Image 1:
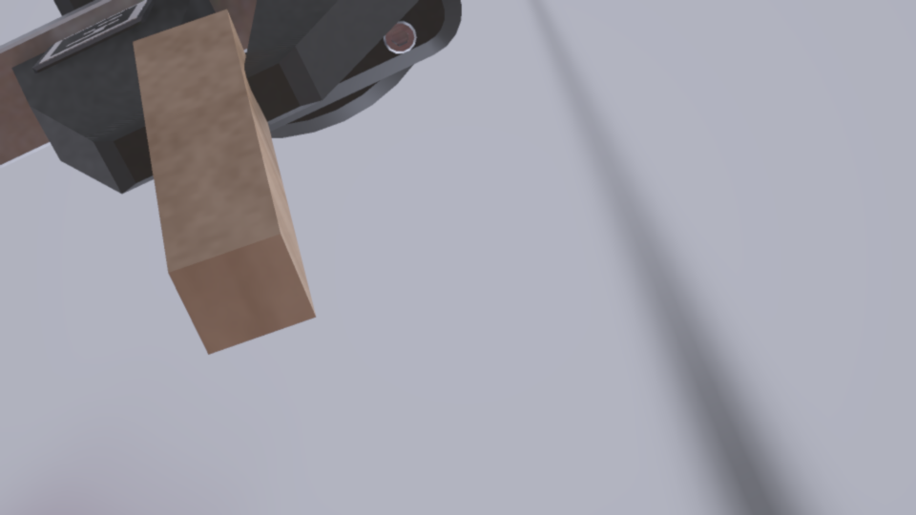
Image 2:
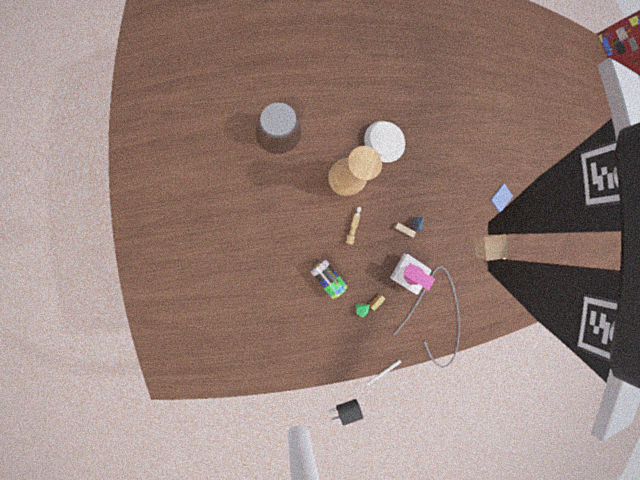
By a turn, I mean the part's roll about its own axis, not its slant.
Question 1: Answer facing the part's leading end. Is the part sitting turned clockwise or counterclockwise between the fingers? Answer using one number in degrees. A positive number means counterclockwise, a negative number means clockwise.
-7
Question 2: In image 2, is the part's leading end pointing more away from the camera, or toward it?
Away
